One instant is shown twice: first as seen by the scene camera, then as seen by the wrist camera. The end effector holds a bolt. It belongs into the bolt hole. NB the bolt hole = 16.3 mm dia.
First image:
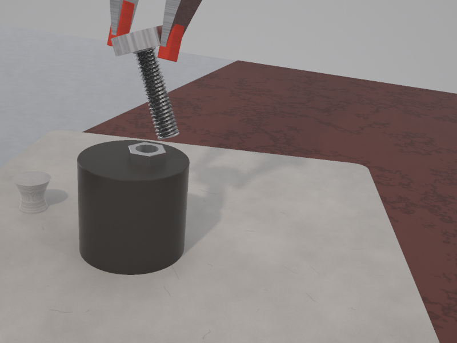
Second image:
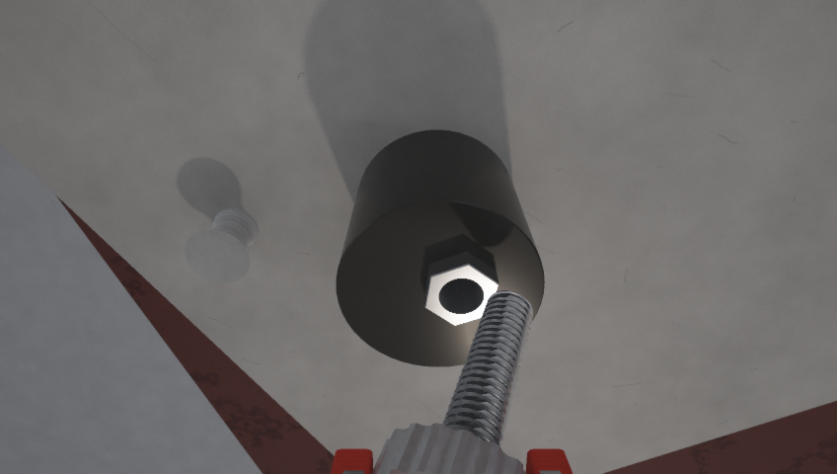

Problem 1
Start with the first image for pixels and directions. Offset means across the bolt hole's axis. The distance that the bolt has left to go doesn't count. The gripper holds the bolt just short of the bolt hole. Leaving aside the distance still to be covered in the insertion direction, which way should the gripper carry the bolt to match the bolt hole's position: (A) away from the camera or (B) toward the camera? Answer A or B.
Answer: A
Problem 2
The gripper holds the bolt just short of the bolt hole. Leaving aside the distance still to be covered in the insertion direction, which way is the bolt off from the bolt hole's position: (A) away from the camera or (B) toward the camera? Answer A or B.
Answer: B
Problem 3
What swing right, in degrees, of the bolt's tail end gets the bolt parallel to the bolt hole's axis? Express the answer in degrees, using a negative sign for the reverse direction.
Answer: 18
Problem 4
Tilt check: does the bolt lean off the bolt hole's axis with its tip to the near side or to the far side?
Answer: Near side
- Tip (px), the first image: (168, 136)
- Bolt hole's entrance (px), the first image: (147, 148)
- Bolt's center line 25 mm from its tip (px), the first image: (158, 101)
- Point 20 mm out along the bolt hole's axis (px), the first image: (147, 121)
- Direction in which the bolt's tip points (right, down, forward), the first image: [0.24, 0.94, 0.25]
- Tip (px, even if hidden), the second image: (510, 307)
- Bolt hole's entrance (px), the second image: (461, 296)
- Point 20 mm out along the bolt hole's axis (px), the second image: (465, 335)
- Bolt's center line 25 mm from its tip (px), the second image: (492, 364)
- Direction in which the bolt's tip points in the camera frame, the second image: [0.34, -0.56, 0.76]
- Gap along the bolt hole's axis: 12.1 mm
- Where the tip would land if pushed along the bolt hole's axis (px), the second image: (505, 285)
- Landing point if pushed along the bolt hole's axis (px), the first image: (167, 152)
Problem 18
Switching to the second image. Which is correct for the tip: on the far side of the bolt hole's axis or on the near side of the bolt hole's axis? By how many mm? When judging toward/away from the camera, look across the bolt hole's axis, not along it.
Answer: 1.9 mm to the near side
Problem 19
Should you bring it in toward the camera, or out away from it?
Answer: Out away from it
